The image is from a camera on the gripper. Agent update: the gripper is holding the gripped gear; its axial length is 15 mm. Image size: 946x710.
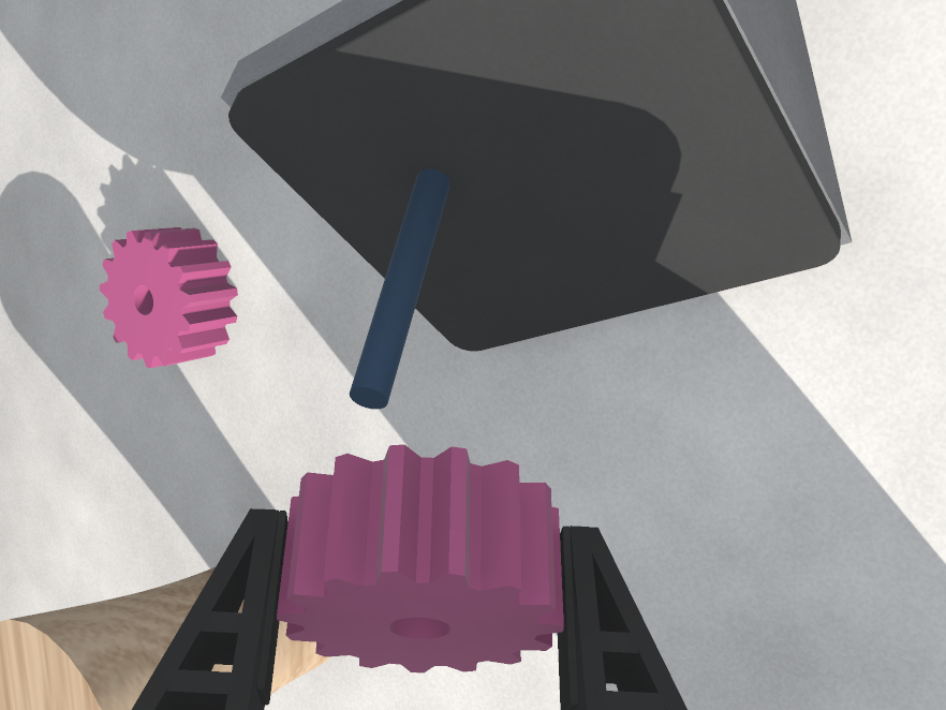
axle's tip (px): [368, 398]
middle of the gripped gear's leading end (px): [424, 512]
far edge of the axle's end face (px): [366, 407]
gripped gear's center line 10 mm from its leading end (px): [421, 587]
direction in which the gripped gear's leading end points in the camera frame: [0.03, -0.84, 0.54]
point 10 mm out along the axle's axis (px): [350, 460]
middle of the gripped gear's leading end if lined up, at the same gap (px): [334, 512]
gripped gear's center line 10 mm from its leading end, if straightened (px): [406, 586]
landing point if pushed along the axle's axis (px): [453, 392]

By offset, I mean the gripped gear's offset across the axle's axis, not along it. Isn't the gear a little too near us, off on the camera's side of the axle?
Yes

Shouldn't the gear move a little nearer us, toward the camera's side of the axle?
No

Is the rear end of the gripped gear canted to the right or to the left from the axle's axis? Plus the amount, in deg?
10° right

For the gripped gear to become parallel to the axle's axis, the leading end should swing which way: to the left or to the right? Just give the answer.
right

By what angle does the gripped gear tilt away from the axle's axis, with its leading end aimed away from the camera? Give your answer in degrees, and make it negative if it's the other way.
+3

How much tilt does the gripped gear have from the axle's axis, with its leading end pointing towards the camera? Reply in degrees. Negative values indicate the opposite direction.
-3

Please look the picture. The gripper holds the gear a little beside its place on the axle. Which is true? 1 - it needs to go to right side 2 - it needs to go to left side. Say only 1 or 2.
2

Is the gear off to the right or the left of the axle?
It's off to the right.
